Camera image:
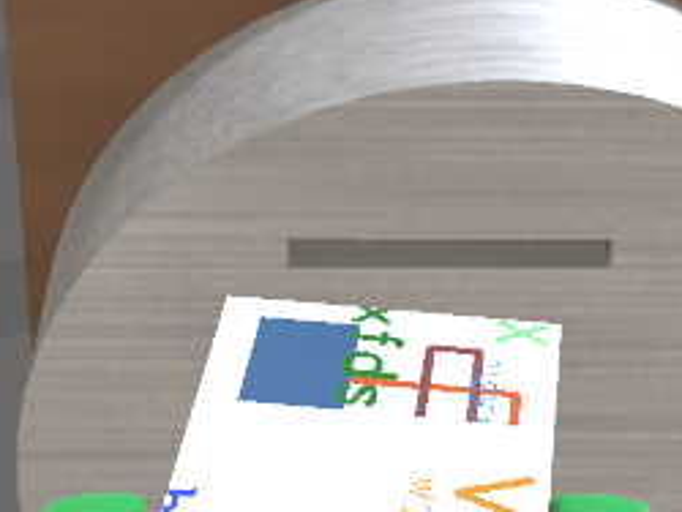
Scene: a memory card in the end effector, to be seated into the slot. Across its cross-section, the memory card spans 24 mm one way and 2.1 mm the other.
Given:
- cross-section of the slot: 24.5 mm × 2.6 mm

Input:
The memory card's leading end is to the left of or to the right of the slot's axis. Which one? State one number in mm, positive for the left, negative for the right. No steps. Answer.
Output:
4.5

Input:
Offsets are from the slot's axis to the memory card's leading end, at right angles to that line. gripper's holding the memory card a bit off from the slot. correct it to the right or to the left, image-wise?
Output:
to the right

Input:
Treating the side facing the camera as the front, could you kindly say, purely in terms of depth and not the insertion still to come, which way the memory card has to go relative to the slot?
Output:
Toward the back

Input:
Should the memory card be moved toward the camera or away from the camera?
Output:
away from the camera
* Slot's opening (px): (449, 255)
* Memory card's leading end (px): (392, 320)
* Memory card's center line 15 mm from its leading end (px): (366, 462)
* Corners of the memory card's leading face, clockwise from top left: (228, 294), (561, 322), (559, 346), (228, 317)
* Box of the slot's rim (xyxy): [288, 241, 611, 270]
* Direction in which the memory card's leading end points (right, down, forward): [0.14, -0.42, 0.90]
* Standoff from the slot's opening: 9.3 mm
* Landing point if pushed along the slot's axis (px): (390, 243)
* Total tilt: 8 degrees
